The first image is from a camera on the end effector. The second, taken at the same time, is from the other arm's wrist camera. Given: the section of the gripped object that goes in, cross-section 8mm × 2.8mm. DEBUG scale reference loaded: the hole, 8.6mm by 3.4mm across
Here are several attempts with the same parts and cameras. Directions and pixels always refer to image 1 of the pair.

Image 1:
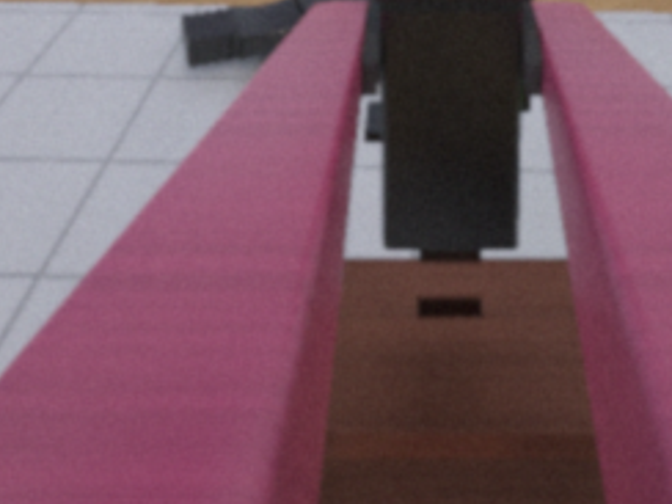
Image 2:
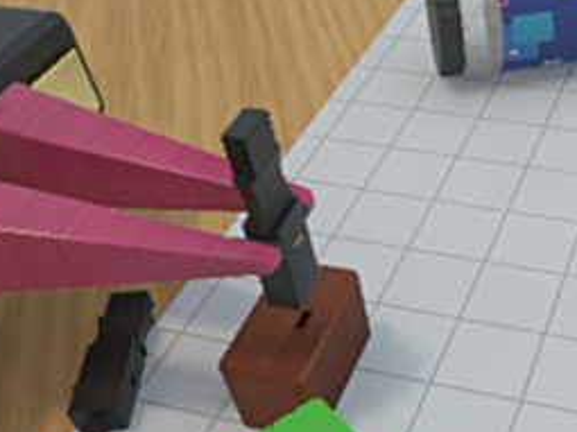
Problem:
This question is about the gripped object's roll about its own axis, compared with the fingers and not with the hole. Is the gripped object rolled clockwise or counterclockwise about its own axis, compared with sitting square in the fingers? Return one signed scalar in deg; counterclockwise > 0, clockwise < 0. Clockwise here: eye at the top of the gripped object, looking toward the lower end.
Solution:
0
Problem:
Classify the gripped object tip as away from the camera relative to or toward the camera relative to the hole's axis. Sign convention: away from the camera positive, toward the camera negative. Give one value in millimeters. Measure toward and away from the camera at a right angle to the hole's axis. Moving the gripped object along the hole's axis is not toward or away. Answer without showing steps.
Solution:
0.0
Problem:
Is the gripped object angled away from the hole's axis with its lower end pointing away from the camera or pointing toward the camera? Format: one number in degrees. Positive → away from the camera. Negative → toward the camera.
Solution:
0
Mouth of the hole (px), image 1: [449, 307]
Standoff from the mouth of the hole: 7.6 mm

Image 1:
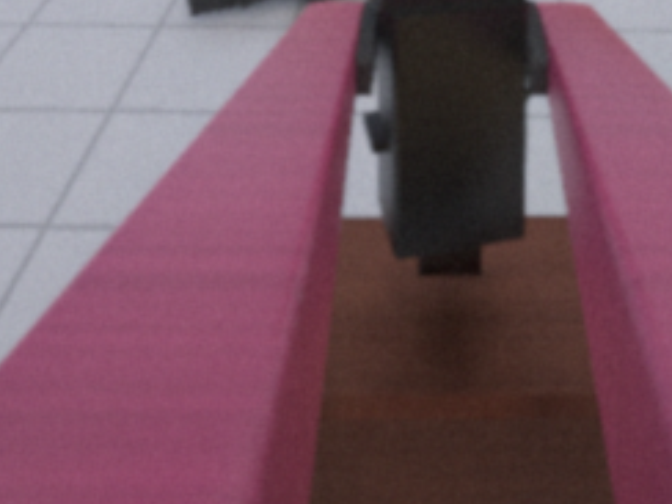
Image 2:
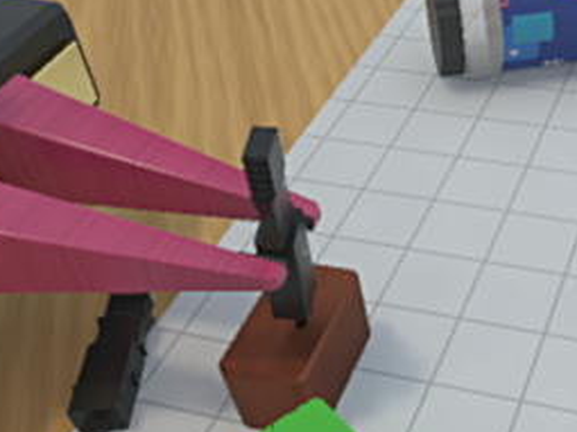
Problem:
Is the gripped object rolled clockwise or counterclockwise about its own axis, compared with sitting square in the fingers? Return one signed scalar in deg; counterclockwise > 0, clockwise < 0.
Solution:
14
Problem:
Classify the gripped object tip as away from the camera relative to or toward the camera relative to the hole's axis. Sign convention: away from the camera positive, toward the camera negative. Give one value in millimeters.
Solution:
-1.4
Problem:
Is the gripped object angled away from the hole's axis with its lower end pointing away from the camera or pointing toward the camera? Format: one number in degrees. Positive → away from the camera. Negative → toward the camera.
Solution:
-4
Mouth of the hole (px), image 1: [449, 265]
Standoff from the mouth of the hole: 2.9 mm

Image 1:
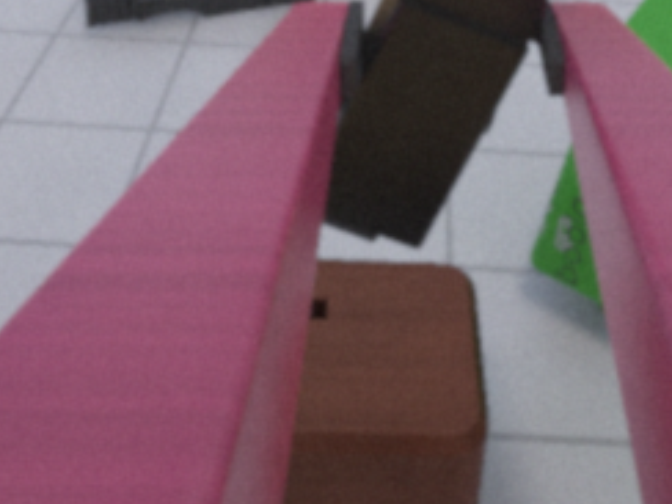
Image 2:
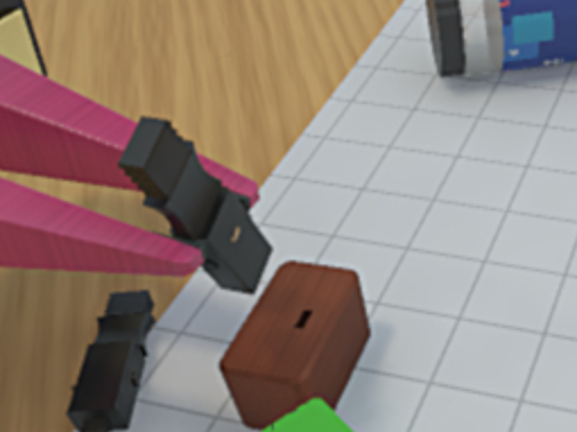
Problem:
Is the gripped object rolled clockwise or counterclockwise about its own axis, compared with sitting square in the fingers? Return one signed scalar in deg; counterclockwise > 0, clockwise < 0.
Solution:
0
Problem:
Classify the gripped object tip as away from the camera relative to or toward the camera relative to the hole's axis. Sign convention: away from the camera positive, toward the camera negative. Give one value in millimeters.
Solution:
-8.5
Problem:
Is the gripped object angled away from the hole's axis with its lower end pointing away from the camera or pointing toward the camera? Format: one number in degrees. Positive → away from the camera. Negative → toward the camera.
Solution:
1
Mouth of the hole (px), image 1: [297, 307]
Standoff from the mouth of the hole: 23.0 mm

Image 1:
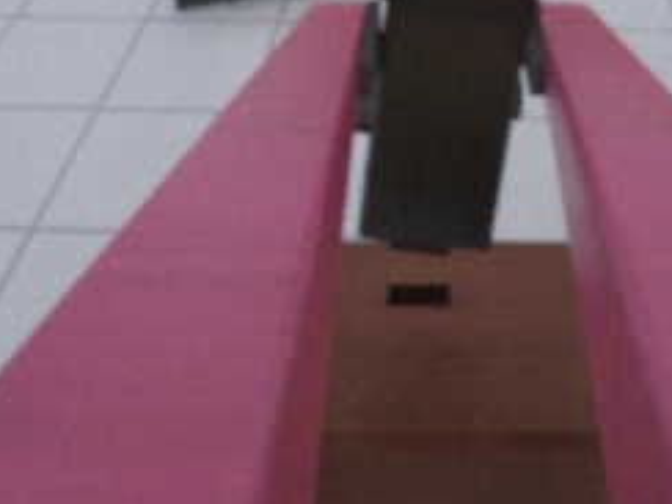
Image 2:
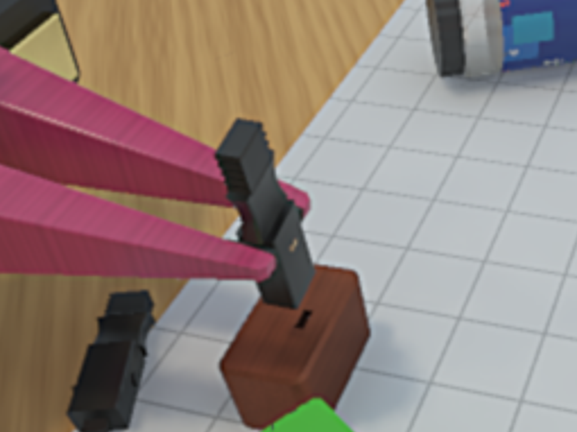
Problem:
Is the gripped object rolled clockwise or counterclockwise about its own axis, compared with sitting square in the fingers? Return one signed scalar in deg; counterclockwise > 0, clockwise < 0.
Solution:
0
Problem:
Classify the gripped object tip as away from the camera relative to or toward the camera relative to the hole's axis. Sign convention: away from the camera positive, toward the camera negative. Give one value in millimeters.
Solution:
-1.3
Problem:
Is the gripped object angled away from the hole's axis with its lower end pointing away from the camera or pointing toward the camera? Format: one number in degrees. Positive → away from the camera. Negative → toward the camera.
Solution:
-3
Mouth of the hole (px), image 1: [419, 294]
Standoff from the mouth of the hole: 9.7 mm

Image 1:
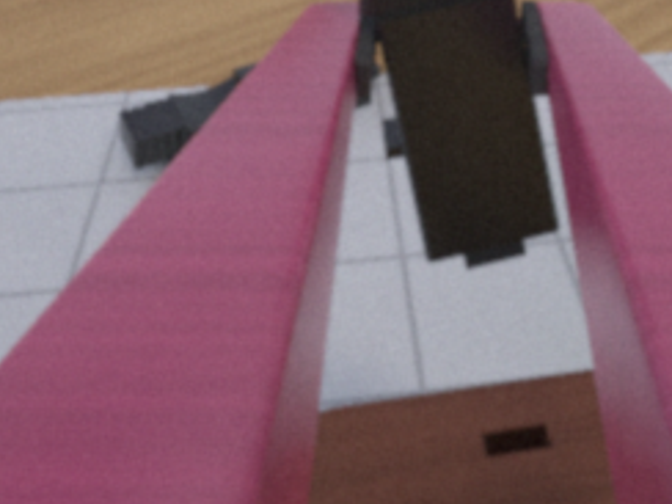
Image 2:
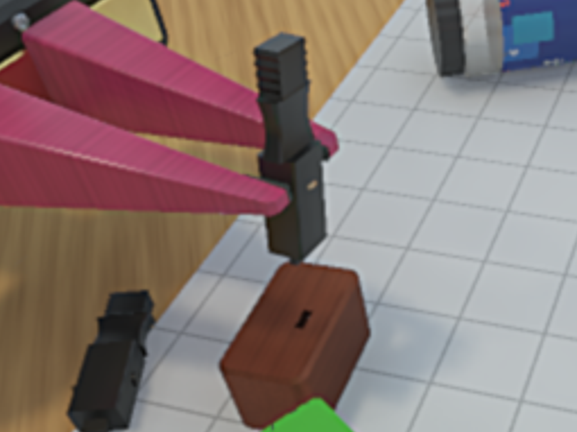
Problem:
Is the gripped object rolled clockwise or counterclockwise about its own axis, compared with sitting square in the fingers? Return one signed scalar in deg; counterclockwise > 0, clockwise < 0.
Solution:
6
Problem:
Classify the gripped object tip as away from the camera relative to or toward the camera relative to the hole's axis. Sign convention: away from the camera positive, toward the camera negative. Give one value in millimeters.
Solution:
2.7
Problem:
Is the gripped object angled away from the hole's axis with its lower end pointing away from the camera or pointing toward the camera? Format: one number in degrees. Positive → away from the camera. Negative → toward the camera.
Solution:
-1
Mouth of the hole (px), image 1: [516, 439]
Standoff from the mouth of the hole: 24.6 mm

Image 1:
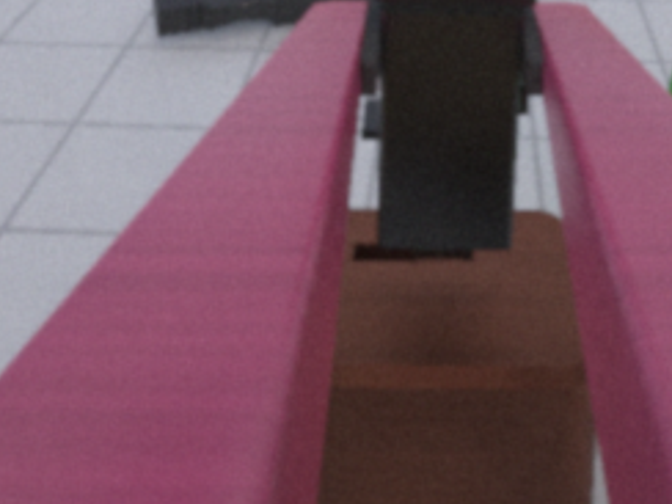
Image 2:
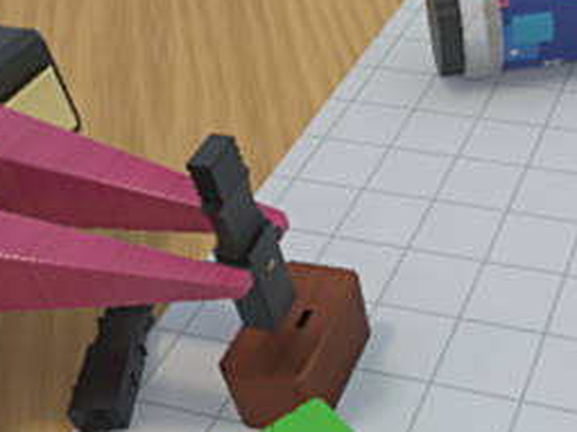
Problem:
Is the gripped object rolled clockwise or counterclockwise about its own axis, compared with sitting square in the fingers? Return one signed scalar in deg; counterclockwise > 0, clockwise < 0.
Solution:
0
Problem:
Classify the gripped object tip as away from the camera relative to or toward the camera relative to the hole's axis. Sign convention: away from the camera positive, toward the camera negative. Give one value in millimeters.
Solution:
-5.7
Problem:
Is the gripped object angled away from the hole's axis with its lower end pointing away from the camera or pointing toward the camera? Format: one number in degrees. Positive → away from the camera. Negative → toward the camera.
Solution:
1
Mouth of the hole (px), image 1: [385, 252]
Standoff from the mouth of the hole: 4.5 mm
